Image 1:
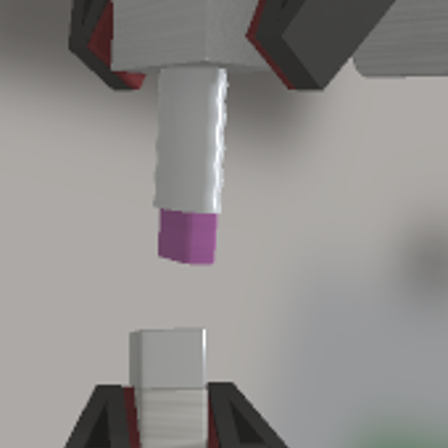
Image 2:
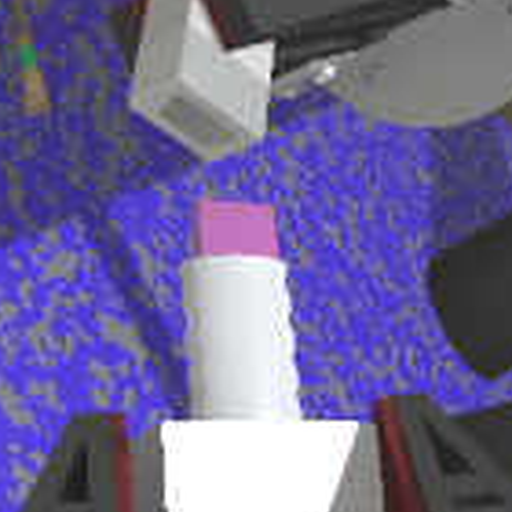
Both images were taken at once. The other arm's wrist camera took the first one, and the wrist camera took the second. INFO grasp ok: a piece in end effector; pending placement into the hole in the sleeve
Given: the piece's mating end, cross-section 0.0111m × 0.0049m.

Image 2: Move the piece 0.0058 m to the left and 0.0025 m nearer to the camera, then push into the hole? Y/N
No. Swing the piece's tail end 13 degrees to the left and 9 degrees nearer to the camera, pivoting on its leading end. Roll it 23 degrees clockwise, as seen from its tail end. Then make that move, and guide it straight in.
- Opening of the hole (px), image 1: (165, 330)
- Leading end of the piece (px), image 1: (183, 259)
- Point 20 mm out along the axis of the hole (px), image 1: (163, 210)
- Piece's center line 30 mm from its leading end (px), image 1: (192, 69)
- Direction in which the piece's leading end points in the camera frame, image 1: [-0.04, 1.00, 0.06]
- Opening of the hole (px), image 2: (195, 123)
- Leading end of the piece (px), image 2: (227, 209)
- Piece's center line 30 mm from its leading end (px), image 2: (248, 436)
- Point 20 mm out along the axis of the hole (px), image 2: (174, 252)
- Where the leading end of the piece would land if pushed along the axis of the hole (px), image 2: (237, 140)
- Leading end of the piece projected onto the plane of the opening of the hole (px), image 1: (184, 328)

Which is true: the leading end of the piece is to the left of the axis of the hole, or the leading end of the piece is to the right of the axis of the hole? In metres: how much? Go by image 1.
Right, 0.0030 m

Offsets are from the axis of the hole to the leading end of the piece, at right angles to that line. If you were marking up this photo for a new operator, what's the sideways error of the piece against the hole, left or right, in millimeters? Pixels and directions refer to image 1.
Right, 3.0 mm
